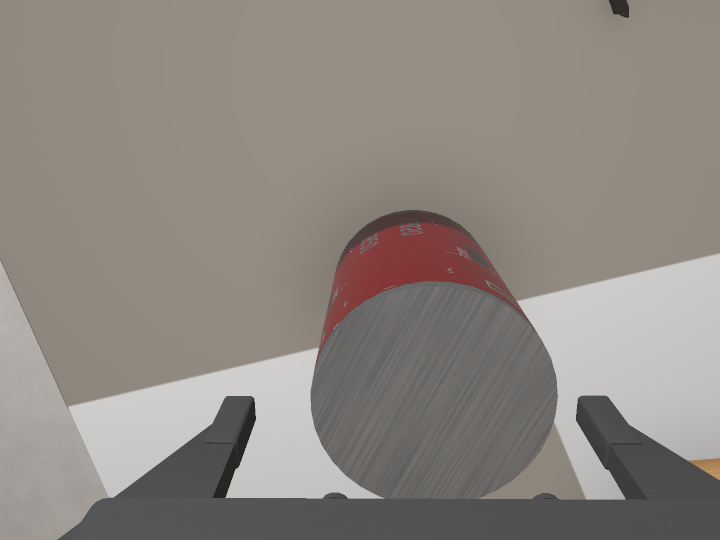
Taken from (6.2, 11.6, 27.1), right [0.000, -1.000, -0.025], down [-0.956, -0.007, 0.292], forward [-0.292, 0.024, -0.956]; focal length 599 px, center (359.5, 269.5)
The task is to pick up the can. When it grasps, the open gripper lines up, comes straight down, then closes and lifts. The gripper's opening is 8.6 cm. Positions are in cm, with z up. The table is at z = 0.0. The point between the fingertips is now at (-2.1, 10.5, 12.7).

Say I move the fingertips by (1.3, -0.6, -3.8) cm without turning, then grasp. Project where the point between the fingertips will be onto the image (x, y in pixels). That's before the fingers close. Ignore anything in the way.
(425, 313)

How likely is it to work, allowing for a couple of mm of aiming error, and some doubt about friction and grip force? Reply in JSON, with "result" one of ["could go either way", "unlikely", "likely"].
{"result": "could go either way"}

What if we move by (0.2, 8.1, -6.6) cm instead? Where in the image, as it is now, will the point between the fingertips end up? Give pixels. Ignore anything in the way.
(188, 310)

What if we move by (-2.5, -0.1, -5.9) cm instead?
(405, 386)

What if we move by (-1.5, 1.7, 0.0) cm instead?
(351, 455)
